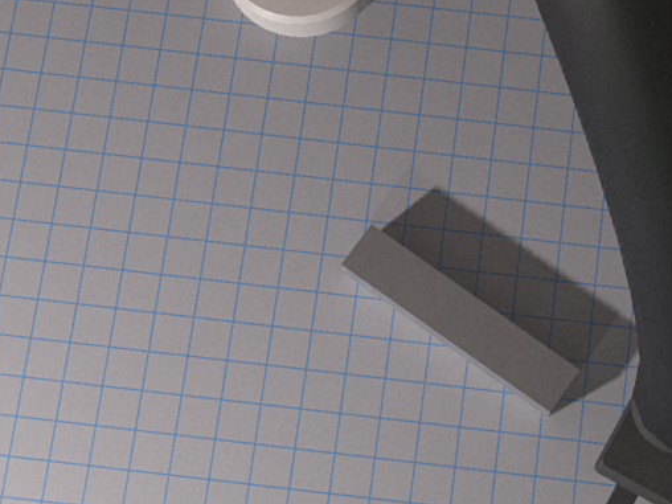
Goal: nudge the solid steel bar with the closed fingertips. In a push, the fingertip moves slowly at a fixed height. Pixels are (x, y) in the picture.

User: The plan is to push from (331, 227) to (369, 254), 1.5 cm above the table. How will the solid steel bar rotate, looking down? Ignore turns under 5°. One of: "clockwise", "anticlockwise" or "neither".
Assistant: neither
